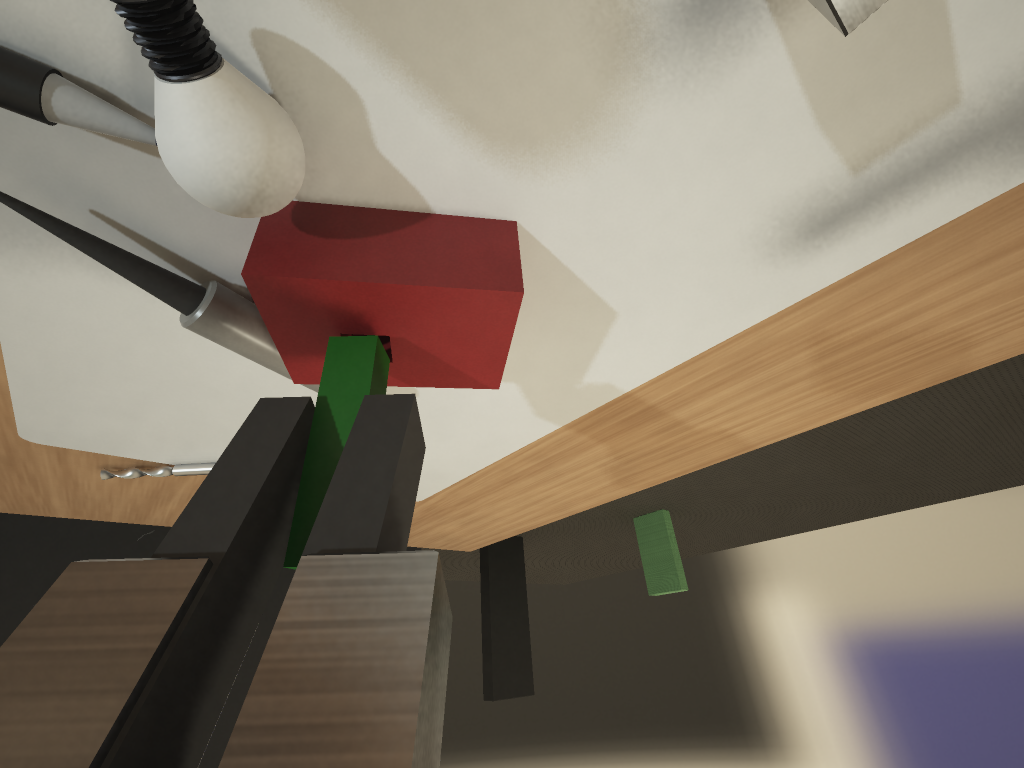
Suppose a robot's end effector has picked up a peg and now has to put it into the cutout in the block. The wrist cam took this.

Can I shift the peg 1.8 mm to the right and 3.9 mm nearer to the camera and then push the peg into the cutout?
No. That move goes the wrong way. Tilt the peg's rear end 4 degrees nearer to the camera, pivoting on its tip. Roll it 10 degrees clockwise, as seen from its rear end. Shift the peg 1.8 mm to the right and 3.9 mm further from the camera. Then push it straight in.
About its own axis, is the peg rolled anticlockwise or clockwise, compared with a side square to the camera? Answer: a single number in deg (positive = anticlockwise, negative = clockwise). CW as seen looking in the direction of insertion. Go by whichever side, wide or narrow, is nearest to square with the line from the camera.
22
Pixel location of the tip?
(361, 349)
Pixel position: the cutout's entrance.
(367, 348)
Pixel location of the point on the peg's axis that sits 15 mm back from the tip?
(353, 396)
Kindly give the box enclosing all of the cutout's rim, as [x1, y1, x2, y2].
[340, 333, 392, 362]
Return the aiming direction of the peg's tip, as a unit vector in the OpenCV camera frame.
[-0.02, -0.89, 0.46]
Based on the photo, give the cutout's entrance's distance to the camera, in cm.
13.9 cm
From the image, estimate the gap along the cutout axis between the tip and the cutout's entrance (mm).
3.2
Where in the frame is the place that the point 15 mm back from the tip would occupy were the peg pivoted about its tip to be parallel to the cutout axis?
(354, 394)
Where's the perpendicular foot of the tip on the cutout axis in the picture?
(366, 357)
